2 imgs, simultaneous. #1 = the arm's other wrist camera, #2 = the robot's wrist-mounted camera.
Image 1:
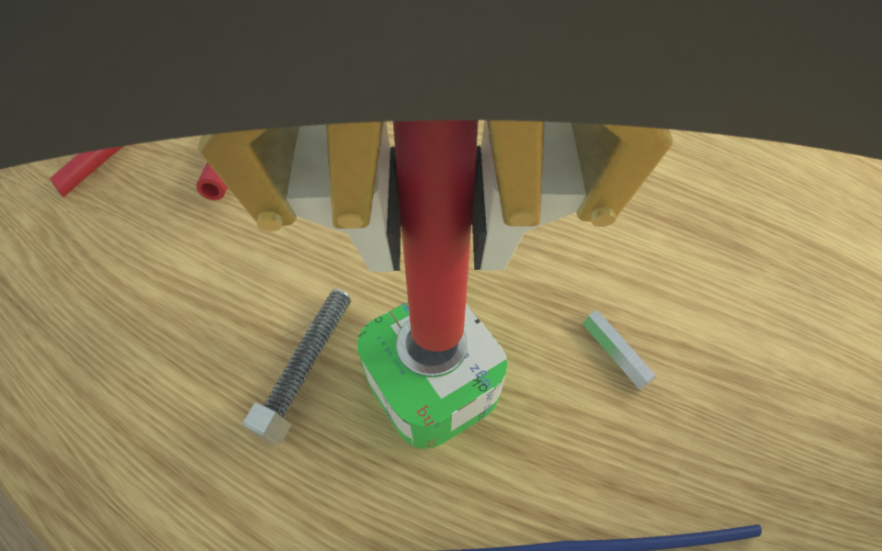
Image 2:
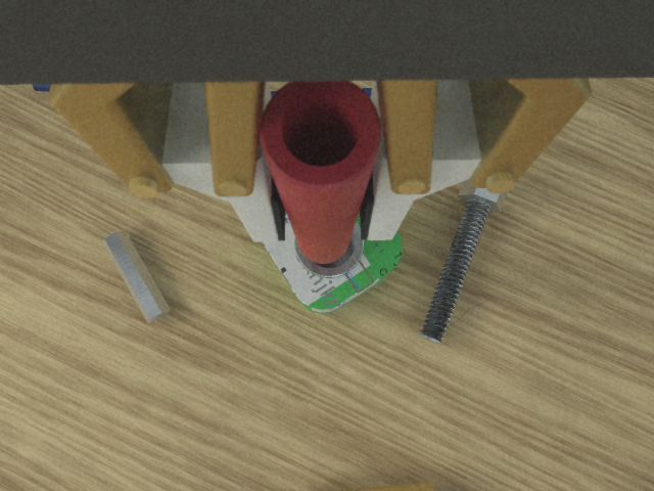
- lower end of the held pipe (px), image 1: (437, 328)
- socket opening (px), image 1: (431, 342)
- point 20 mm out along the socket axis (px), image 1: (430, 311)
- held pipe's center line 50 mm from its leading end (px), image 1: (436, 216)
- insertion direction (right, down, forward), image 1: [0.00, 0.58, 0.81]
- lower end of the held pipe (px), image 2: (323, 237)
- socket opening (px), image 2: (329, 242)
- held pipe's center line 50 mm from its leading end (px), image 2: (322, 202)
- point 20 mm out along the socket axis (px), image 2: (329, 230)
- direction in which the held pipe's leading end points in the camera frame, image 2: [0.00, 0.15, 0.99]
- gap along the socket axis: 9.1 mm
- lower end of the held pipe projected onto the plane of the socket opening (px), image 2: (323, 243)
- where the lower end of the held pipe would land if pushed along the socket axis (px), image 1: (437, 341)
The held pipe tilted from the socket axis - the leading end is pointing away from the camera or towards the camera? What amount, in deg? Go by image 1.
towards, 2 deg
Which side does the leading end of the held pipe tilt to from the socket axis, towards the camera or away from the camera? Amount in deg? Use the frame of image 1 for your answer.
towards, 2 deg
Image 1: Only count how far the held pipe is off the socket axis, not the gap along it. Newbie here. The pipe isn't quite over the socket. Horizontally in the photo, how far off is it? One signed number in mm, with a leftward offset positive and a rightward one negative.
-1.9 mm
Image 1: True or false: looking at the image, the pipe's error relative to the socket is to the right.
True
